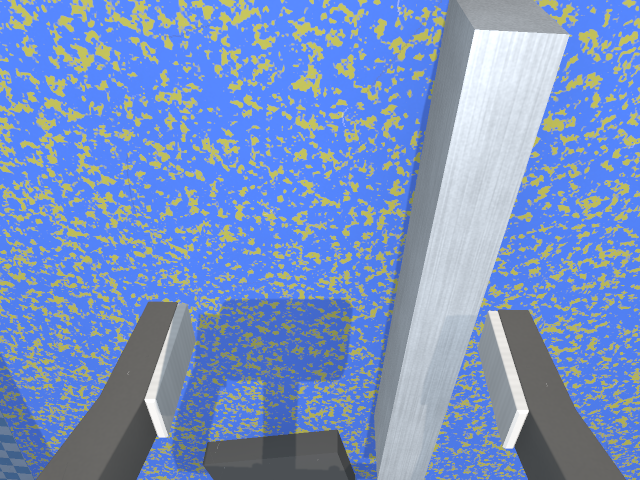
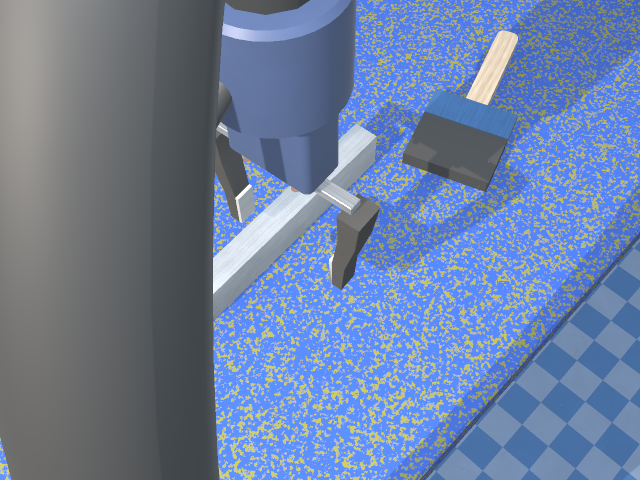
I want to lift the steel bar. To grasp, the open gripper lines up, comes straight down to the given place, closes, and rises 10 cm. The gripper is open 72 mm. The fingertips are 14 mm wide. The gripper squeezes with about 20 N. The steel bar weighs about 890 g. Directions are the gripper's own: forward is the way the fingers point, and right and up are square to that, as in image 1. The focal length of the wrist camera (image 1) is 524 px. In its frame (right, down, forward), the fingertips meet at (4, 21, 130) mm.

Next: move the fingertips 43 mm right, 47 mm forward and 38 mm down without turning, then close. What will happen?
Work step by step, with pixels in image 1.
Open fingertips: (354, 300) and (554, 304)
Their height above the table: 7 mm
Way in: clear.
The fingers overlap it by 24 mm from their tips.
Width at the pads: 19 mm
Once gripped, the pads press on it head-on.
Weight: about 890 g
Center of mass: (433, 300), 9 mm horizontally from the middle of where it's gripped
The pads can hold that.
Answer: It's held firmly, and lifts cleanly.

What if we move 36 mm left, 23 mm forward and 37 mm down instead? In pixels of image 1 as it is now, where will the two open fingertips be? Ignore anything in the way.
(117, 345) and (334, 351)

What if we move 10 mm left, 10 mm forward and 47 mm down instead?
(192, 397) and (416, 404)

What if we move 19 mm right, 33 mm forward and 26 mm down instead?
(283, 302) and (503, 307)

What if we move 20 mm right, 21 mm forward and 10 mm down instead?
(282, 293) and (530, 299)
